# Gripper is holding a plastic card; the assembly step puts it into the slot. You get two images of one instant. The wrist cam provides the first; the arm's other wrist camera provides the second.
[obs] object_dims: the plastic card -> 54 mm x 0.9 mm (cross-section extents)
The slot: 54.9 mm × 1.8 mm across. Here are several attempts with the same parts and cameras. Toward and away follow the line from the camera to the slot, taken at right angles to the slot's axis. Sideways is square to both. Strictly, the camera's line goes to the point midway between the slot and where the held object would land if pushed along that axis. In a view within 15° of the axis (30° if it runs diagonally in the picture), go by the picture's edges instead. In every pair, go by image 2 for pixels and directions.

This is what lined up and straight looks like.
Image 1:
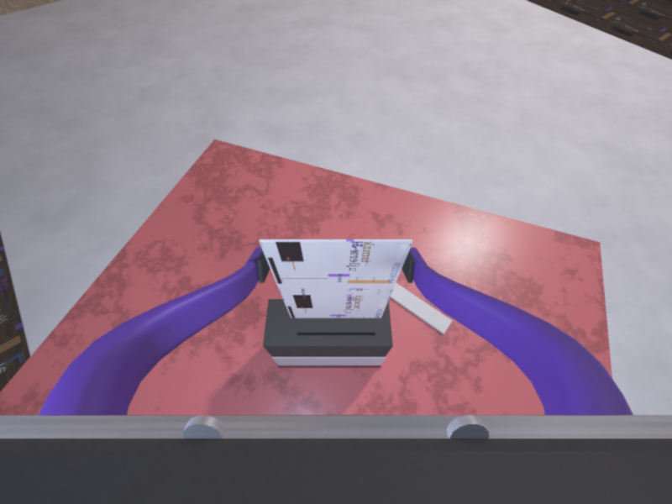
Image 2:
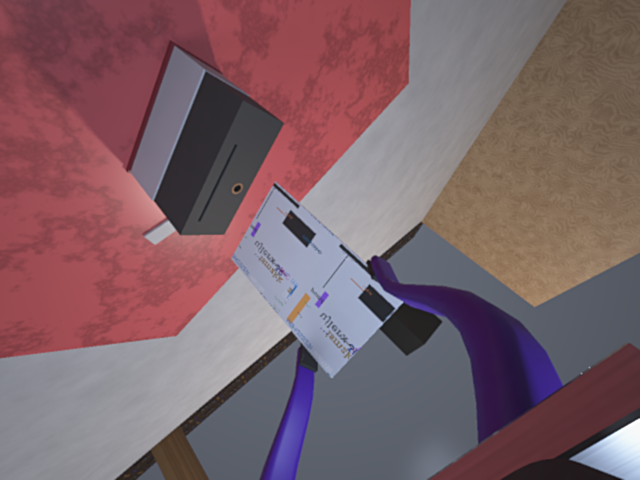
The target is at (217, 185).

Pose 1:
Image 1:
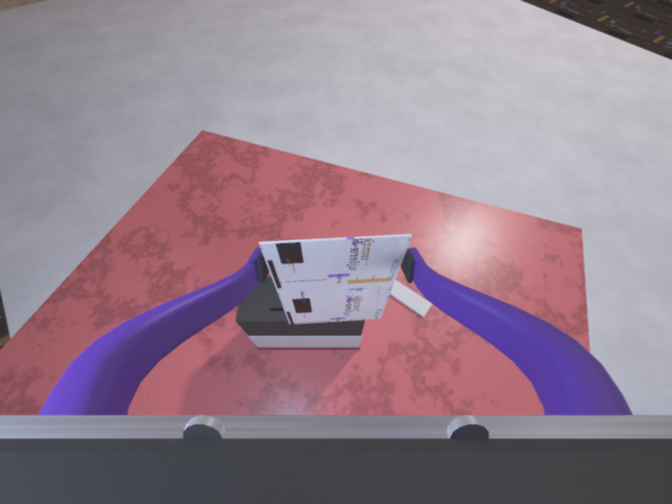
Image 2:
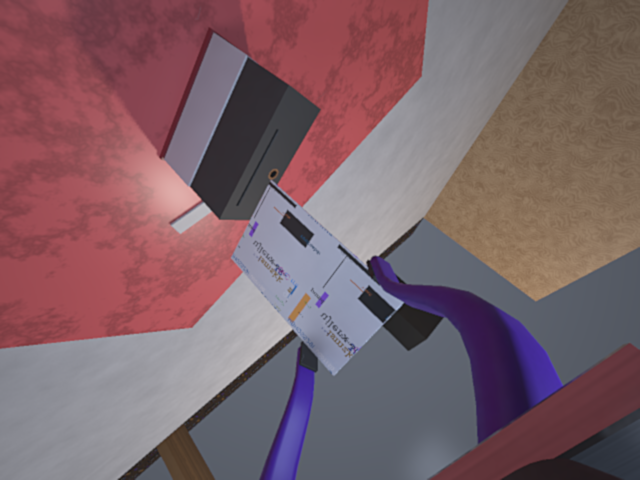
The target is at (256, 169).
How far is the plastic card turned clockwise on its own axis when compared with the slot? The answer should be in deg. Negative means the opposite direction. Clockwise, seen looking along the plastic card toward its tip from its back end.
-3.9

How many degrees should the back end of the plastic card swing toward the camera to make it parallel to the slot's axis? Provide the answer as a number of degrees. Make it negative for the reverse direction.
1.3

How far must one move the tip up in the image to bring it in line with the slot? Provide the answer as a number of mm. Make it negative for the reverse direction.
24.5

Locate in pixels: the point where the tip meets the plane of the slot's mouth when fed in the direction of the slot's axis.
(220, 191)

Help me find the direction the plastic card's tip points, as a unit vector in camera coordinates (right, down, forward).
[-0.69, -0.64, 0.34]

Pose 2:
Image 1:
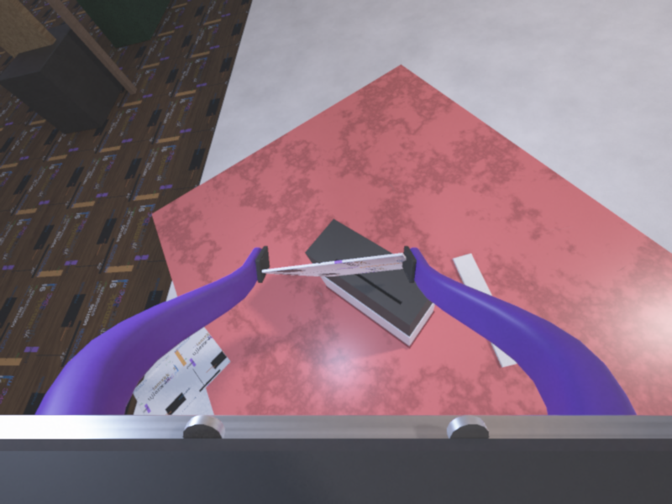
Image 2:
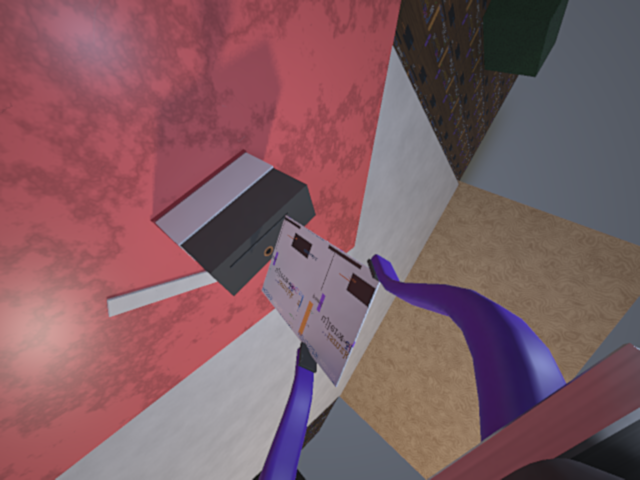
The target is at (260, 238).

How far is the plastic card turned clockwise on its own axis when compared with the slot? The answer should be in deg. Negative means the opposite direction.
-39.5

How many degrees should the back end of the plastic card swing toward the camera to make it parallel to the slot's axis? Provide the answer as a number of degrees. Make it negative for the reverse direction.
-20.2

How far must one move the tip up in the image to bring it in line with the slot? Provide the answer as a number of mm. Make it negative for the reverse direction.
3.2

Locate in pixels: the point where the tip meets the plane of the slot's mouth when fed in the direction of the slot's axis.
(258, 242)

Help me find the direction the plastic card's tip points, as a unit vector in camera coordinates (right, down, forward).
[-0.54, -0.35, 0.76]

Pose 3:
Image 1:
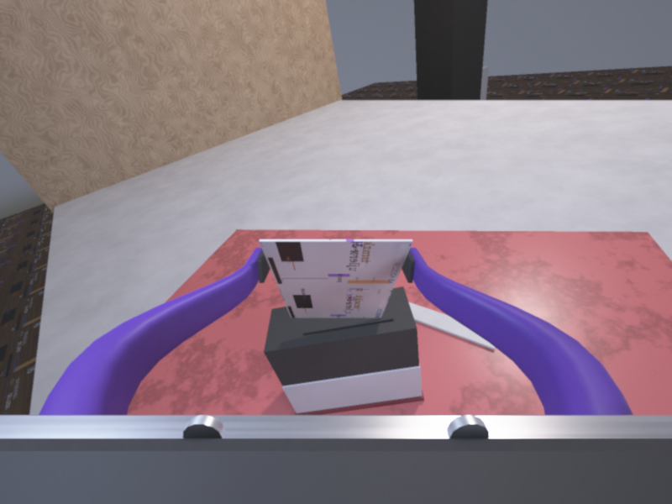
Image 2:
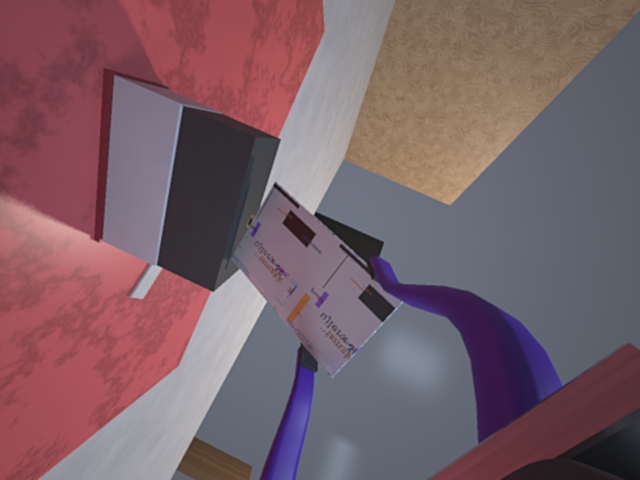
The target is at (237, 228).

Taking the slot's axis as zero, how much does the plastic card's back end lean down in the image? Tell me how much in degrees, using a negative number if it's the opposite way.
19.0

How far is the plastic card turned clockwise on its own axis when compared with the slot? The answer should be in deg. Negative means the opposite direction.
4.5

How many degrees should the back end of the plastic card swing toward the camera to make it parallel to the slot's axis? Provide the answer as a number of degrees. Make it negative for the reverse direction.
-18.3

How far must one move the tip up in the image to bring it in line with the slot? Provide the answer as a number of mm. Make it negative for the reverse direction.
-6.8

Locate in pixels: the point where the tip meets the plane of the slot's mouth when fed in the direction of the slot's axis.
(243, 218)

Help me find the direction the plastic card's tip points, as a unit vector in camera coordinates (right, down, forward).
[-0.68, -0.64, 0.37]

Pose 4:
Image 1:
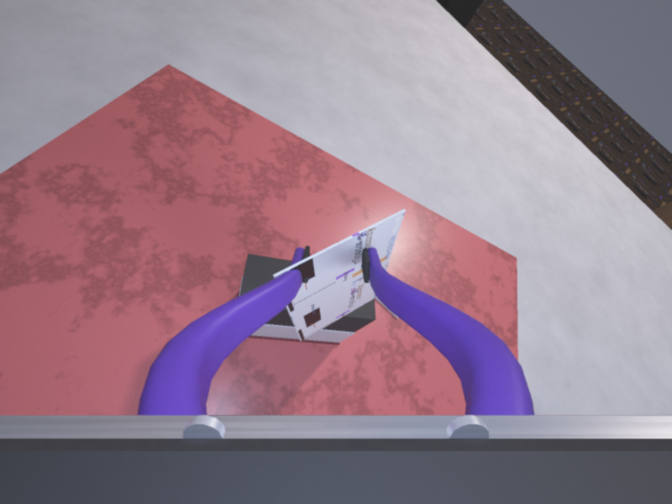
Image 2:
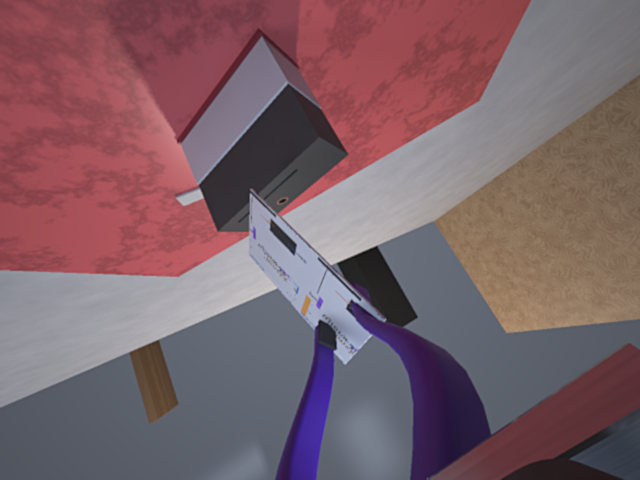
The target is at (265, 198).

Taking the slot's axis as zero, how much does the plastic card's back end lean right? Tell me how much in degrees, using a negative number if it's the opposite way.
16.3

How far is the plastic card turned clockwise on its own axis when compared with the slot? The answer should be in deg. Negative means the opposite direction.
-30.7

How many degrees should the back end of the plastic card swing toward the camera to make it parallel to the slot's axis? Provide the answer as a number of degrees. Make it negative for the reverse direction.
-11.2

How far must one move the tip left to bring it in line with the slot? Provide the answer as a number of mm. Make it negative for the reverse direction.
-15.0

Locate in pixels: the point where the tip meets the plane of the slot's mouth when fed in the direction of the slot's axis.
(239, 202)

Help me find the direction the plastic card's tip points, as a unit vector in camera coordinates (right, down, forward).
[-0.68, -0.64, 0.37]

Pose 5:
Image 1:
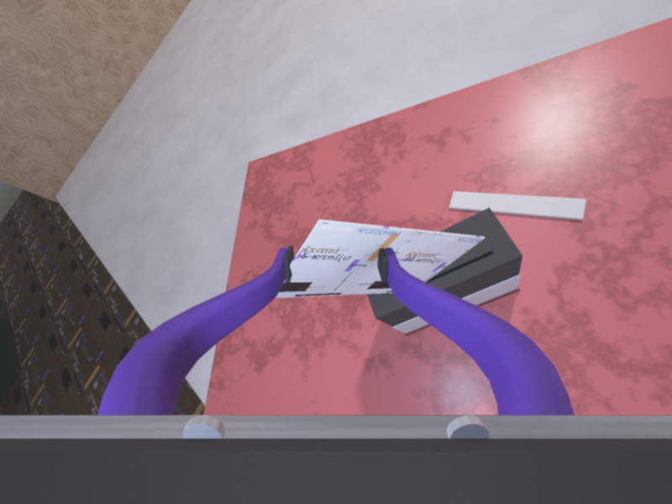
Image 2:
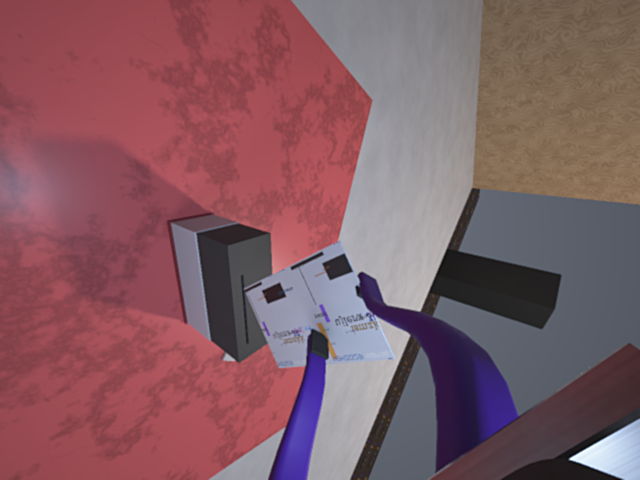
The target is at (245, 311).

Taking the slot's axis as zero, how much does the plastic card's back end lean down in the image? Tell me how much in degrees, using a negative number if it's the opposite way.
-22.0

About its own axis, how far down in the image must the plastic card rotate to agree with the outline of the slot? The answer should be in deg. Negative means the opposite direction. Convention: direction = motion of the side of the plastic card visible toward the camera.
0.7

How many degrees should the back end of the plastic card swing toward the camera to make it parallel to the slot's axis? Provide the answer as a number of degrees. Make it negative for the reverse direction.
-27.6

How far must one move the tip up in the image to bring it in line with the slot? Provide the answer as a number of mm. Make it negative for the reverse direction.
3.4

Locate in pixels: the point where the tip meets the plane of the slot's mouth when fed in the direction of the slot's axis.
(239, 313)

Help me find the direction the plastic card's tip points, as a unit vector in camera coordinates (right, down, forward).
[-0.66, 0.36, 0.66]
